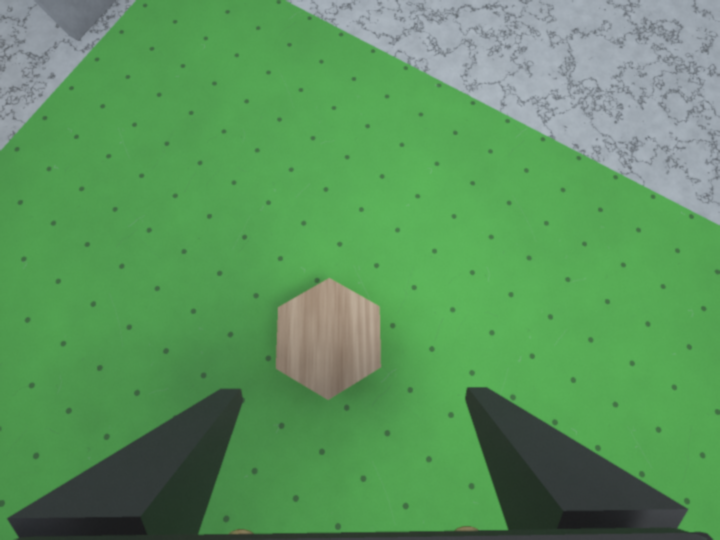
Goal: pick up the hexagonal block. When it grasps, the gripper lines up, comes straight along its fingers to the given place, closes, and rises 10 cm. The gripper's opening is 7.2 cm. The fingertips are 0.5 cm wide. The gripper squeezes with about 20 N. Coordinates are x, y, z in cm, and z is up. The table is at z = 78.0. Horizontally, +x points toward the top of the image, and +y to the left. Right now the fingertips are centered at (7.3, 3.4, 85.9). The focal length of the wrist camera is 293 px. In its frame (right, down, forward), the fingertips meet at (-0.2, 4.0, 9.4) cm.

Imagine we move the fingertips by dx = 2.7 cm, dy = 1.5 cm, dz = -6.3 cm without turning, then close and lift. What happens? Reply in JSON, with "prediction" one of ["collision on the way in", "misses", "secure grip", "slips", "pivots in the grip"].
{"prediction": "secure grip"}

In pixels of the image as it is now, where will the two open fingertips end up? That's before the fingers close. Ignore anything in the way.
(262, 314) and (393, 314)

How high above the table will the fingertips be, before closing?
1.6 cm
